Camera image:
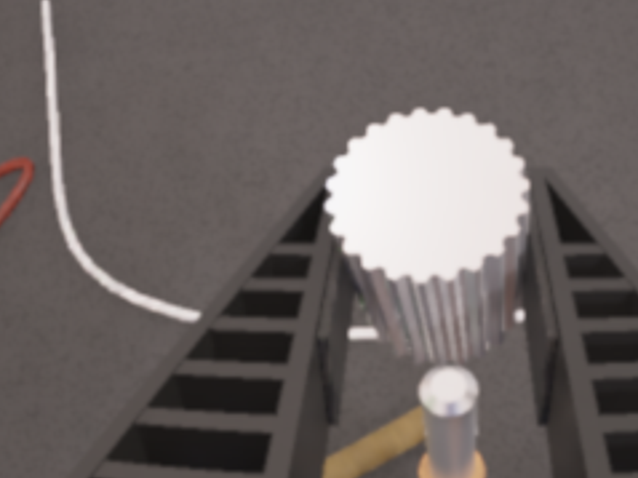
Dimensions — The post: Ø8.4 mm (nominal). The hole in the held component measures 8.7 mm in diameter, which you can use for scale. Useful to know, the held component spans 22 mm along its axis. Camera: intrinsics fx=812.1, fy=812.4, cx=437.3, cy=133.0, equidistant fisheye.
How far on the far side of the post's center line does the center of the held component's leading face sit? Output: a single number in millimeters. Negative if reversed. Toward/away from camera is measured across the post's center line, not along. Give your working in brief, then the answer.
Leading end at (442, 291), post at (448, 385)
Gap along the axis ≈ 28.8 mm
Pushed straight on, it lands at (447, 395)
Its miss has a component of 9.3 px towards the camera
Scale that way ≈ 6.13 px/mm
Offset = 9.3 / 6.13 = 1.5 mm
Answer: -1.5
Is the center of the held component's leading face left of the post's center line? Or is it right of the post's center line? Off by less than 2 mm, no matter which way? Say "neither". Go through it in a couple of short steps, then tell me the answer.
Leading end at (442, 291), post at (448, 385)
Gap along the axis ≈ 28.8 mm
Pushed straight on, it lands at (447, 395)
Its miss has a component of 1.6 px left
Scale that way ≈ 6.88 px/mm
Offset = 1.6 / 6.88 = 0.2 mm
Answer: neither
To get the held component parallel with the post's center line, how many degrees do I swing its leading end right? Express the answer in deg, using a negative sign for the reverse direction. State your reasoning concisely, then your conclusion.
Leading end at (442, 291)
20 mm back along its center line: (428, 202)
If it were straight, that would be at (438, 180)
The difference has a component of 10.1 px left
At about 10.5 px/mm, that's 10.1 / 10.5 = 1.0 mm
Its rear end leans asin(1.0 / 20) = 3° that way, so its leading end points right
Answer: -3
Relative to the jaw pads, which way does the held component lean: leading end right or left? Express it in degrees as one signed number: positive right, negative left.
4
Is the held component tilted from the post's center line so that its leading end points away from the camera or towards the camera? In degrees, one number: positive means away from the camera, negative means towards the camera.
7
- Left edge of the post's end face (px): (430, 386)
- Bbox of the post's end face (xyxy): [430, 370, 466, 401]
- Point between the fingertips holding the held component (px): (437, 209)
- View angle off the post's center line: 25 degrees
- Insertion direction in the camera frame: [0.03, 0.68, 0.73]
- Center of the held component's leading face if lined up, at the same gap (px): (444, 280)
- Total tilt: 8 degrees
